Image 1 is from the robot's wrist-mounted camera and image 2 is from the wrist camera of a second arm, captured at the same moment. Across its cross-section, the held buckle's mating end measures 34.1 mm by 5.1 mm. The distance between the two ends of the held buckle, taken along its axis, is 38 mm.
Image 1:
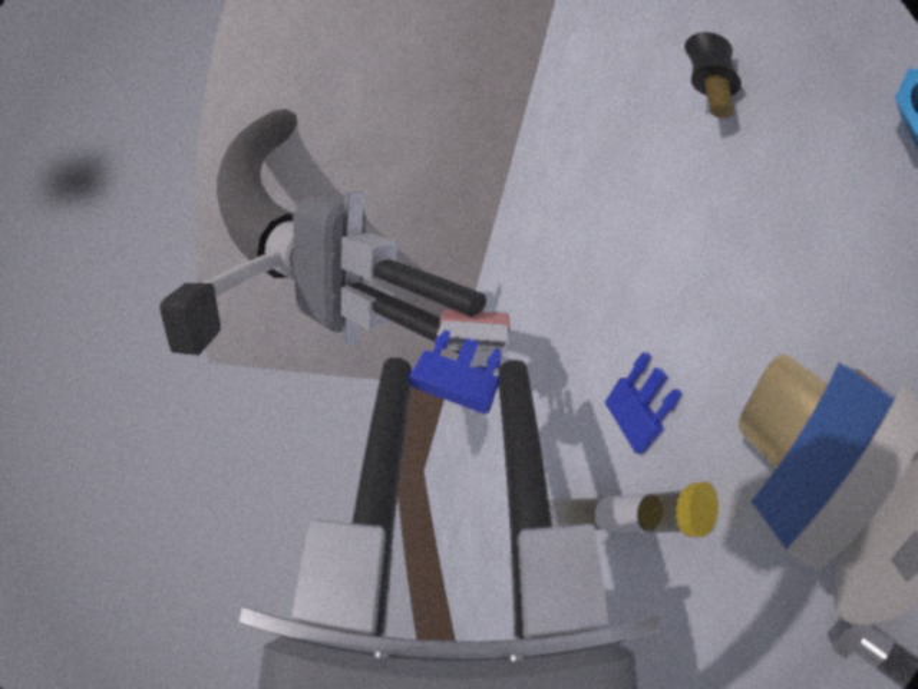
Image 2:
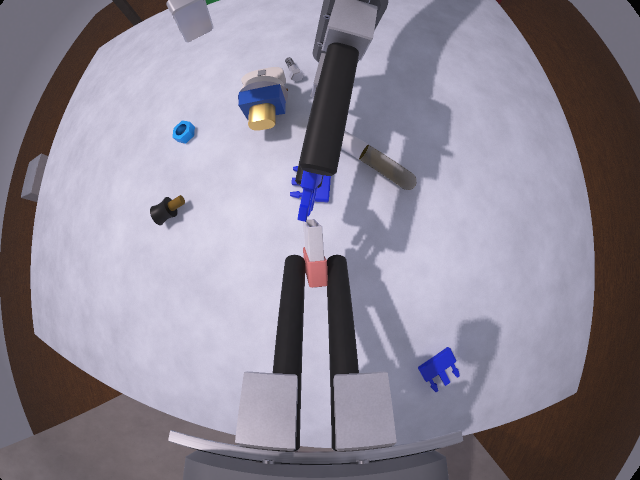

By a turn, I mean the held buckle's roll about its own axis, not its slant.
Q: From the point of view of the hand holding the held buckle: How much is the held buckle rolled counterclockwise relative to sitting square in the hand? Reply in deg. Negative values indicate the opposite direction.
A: -11

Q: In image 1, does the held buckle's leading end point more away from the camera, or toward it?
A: Away

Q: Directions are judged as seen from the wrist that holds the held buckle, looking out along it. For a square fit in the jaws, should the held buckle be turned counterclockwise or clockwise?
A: Counterclockwise
